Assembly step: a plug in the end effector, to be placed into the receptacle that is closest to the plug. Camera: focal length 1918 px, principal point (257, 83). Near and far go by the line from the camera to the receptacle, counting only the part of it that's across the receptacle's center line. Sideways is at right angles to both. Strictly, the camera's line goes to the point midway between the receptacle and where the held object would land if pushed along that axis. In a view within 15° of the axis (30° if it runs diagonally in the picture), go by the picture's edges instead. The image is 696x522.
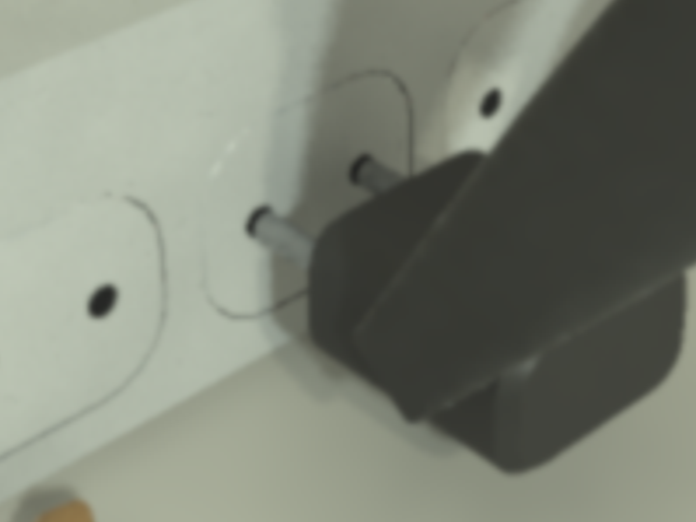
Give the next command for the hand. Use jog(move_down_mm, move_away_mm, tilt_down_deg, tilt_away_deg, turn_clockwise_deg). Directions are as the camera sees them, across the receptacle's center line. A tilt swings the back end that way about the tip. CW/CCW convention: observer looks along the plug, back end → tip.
jog(0.0, 0.1, 0, 0, 0)
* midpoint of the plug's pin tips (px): (316, 198)
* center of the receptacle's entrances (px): (311, 195)
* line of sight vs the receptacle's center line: 51°
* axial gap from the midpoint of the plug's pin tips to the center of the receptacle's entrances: 1 mm
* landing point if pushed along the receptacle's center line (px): (311, 195)
